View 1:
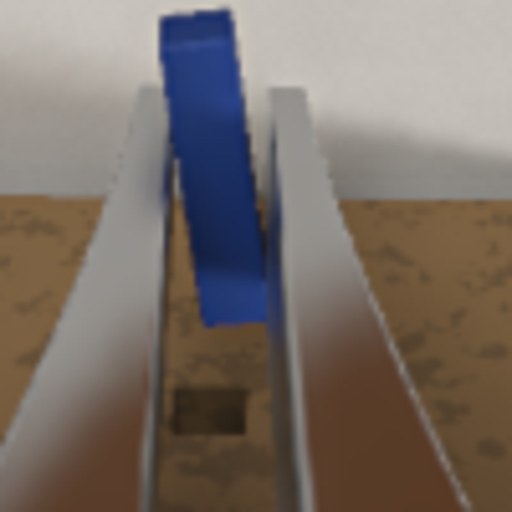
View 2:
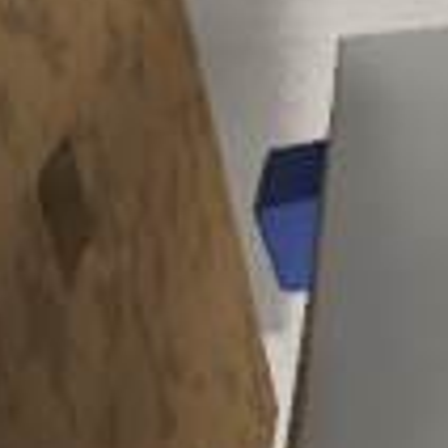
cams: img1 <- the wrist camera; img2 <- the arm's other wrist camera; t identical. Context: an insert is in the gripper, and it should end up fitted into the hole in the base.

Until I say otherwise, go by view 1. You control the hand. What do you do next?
Swing the insert's tail end 5° right, pivoting on its tip. Twist it 3° clockwise, as seen from its tail end. Move the insert 3.5 mm left and 0.6 mm towards the camera. Then guide it straight in.

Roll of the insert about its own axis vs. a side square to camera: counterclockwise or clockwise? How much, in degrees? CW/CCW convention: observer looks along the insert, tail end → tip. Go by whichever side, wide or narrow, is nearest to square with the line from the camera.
Unclear from this view: probably between 13° clockwise and 15° counterclockwise. A closer look or another angle would help.

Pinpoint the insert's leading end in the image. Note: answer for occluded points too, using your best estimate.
[236, 305]

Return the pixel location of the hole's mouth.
[208, 407]

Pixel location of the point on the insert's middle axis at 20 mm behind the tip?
[213, 146]

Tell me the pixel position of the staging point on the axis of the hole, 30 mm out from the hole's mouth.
[198, 171]

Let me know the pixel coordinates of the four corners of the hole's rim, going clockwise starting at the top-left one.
[173, 382], [247, 384], [244, 434], [167, 432]

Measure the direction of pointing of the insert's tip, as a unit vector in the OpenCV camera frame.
[0.14, 0.89, 0.43]

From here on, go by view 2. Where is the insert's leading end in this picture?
[272, 221]

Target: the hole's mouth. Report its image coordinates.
[70, 208]

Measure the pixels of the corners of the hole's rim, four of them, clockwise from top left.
[71, 125], [99, 228], [70, 296], [37, 186]

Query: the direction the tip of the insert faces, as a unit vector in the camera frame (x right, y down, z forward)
[-0.97, 0.21, 0.14]

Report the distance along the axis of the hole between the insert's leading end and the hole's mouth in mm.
13.0 mm

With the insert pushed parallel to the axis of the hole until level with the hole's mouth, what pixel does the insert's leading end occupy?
[86, 245]

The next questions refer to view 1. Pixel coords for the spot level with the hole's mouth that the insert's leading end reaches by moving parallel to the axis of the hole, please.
[239, 403]
